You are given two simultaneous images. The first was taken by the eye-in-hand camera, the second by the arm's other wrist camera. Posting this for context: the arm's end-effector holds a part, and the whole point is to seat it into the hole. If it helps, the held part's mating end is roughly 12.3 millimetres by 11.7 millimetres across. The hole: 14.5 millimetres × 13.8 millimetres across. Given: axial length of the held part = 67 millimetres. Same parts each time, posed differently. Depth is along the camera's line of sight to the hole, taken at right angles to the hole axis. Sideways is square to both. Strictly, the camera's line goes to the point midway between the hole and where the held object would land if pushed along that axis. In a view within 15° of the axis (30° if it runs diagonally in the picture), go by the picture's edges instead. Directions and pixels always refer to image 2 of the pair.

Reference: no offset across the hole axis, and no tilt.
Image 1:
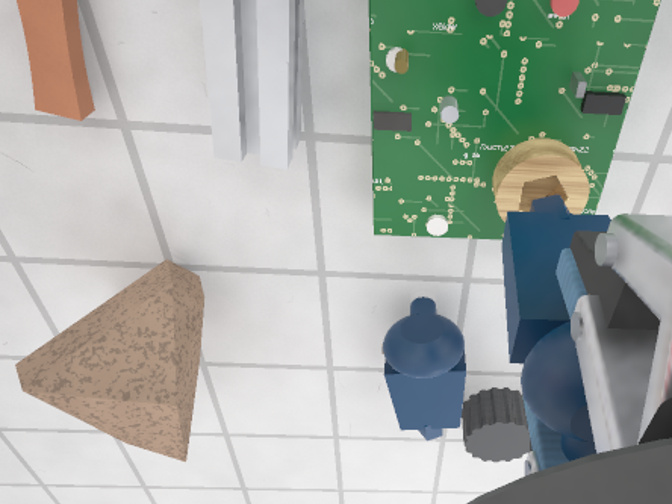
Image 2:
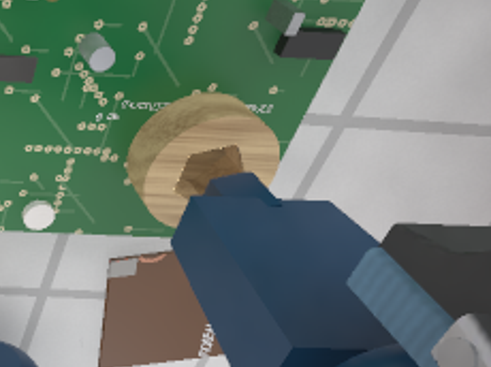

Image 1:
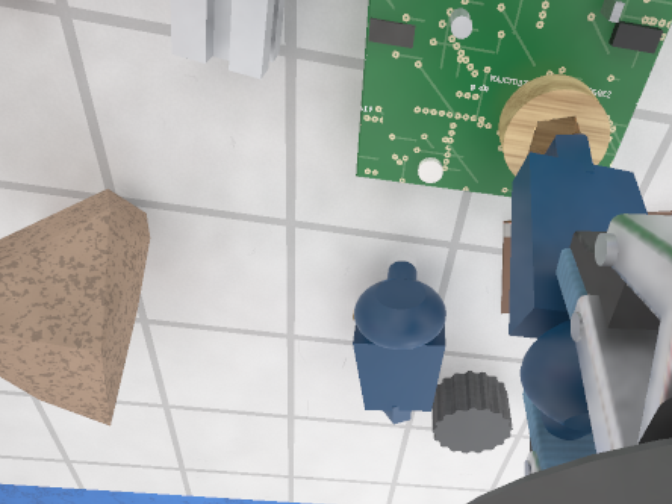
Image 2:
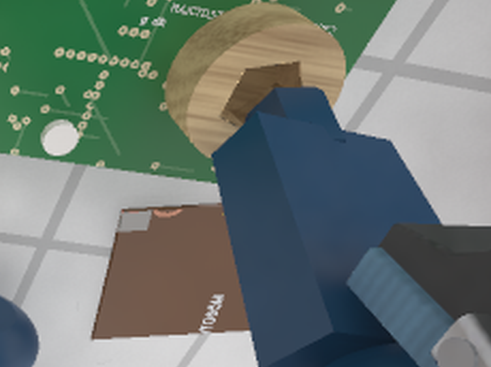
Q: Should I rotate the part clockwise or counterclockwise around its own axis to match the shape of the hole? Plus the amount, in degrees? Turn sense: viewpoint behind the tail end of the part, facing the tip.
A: 4.5° counterclockwise
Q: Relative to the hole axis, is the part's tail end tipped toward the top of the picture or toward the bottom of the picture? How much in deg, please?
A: 17.2° down
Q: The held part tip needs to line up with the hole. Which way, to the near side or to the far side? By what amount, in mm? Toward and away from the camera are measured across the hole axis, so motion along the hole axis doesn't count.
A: 2 mm to the near side
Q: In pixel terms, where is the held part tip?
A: (282, 106)

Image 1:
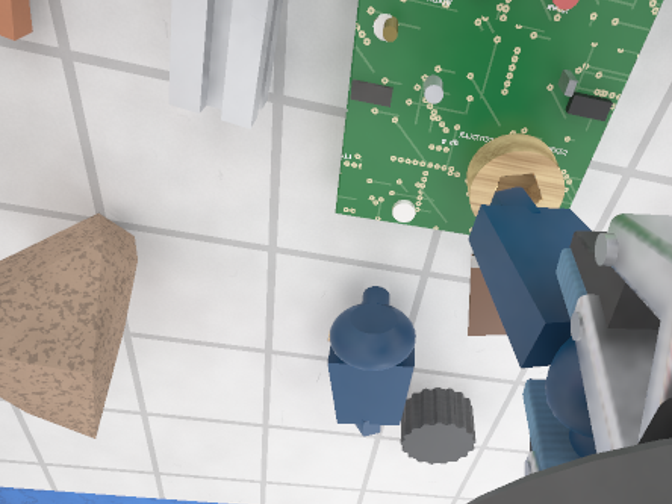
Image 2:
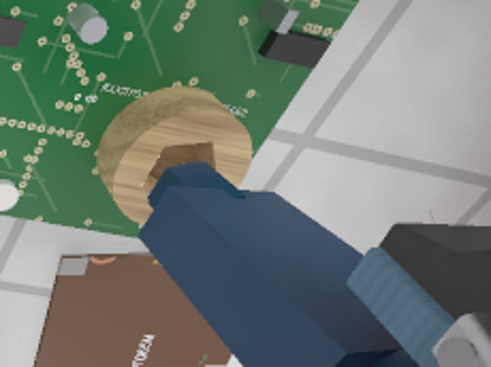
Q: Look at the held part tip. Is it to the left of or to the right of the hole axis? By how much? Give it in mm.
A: 2 mm left
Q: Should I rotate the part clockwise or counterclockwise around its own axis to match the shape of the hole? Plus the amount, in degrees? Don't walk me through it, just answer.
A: 2.0° counterclockwise
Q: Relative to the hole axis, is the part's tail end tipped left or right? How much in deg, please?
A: 8.3° right
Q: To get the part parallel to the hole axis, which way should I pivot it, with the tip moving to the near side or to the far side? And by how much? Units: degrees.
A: 13.3° to the far side
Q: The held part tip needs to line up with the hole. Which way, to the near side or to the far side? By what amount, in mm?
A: 3 mm to the far side
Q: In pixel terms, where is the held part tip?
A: (174, 183)

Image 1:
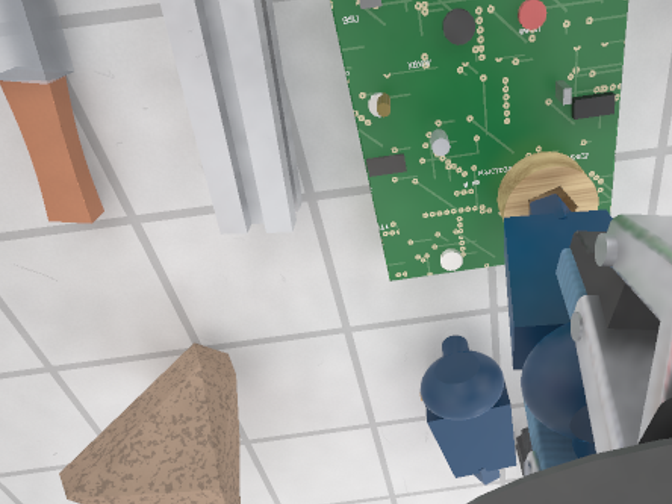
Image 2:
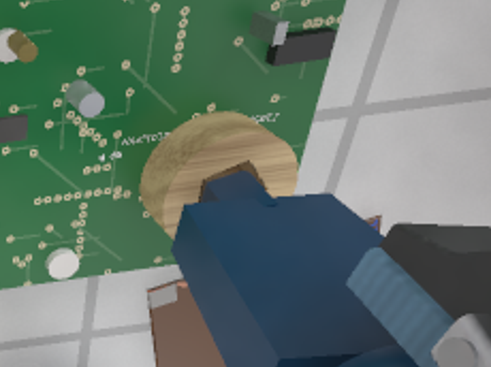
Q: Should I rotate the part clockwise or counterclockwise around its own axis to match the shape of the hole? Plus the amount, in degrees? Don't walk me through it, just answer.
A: 2.0° counterclockwise
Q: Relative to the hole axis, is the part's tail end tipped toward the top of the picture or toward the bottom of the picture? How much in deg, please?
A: 6.3° down
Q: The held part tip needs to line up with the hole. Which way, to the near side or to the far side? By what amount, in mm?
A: 2 mm to the far side
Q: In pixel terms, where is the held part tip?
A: (225, 194)

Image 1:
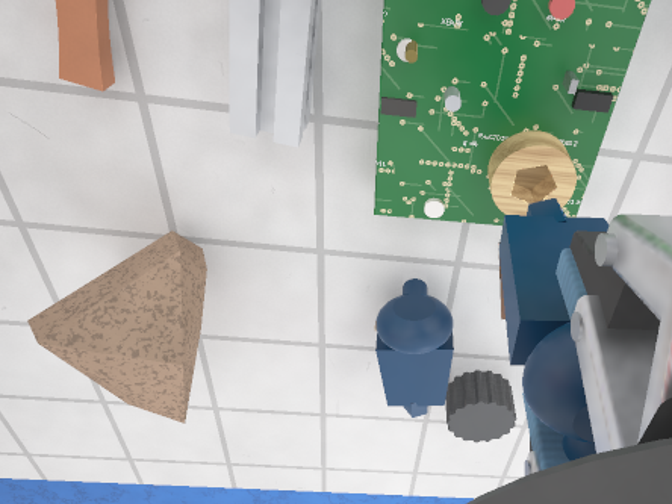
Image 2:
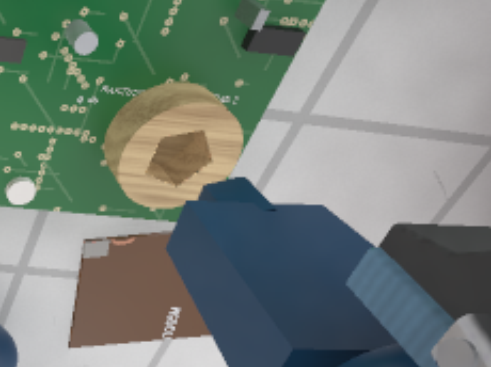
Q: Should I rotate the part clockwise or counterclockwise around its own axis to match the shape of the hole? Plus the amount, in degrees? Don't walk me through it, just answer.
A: 3.2° clockwise
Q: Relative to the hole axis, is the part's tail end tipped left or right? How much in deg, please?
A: 1.5° right
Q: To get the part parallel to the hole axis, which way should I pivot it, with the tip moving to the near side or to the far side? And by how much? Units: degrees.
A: 0.1° to the near side
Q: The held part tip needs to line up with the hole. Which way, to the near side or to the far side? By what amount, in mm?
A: 2 mm to the far side
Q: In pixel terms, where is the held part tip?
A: (219, 199)
